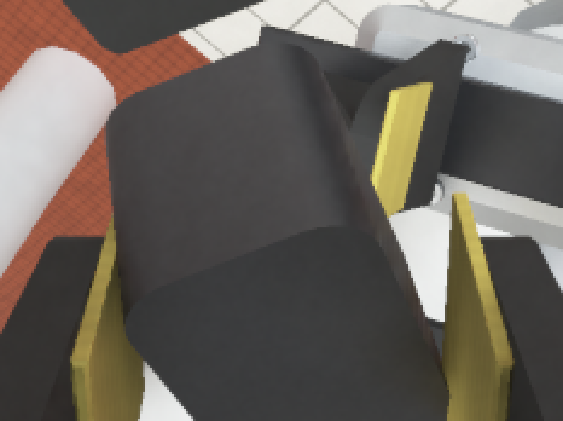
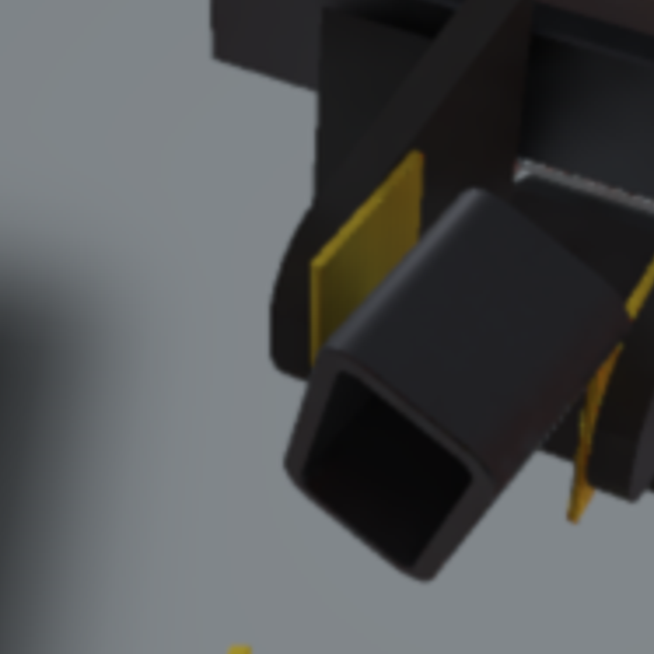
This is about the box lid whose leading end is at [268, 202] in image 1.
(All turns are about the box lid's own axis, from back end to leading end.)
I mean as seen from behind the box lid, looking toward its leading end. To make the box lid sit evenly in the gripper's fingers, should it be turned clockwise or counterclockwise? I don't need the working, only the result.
Clockwise
